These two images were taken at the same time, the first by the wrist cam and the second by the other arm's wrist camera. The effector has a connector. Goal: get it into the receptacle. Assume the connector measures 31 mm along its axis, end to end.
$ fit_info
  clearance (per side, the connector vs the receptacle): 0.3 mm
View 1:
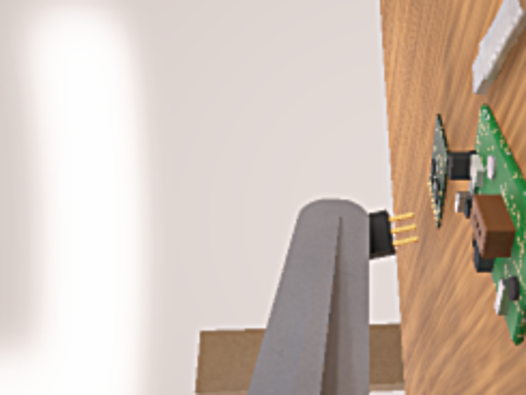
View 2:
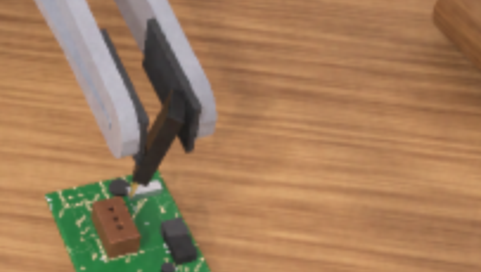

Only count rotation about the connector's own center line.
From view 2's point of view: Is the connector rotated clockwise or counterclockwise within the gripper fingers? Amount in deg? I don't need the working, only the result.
30° clockwise
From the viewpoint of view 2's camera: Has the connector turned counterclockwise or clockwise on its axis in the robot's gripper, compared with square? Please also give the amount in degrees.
30° clockwise
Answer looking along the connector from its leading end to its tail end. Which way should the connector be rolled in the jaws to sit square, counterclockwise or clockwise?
Clockwise
